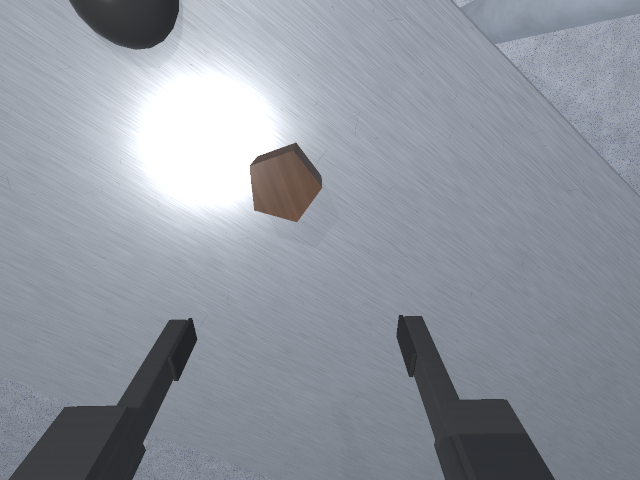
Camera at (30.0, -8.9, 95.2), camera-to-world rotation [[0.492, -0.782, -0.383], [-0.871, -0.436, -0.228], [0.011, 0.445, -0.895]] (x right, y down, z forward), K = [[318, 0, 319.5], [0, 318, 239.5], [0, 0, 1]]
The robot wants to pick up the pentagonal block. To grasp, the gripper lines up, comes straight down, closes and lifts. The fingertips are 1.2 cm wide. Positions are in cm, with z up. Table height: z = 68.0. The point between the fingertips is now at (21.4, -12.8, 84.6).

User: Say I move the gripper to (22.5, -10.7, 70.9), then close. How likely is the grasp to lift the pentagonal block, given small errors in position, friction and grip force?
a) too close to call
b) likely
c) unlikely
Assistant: b

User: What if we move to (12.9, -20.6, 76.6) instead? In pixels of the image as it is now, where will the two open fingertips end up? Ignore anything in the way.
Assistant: (284, 366) and (391, 364)

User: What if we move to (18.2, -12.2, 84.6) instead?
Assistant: (159, 369) and (347, 366)

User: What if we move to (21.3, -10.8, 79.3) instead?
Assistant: (193, 250) and (347, 248)

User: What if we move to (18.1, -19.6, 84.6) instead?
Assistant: (300, 420) and (468, 417)

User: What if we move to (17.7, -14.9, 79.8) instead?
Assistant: (233, 327) and (373, 325)

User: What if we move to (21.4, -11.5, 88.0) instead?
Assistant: (120, 385) and (388, 381)

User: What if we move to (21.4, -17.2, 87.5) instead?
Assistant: (281, 426) and (510, 422)

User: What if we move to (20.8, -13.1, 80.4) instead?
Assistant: (222, 285) and (378, 282)
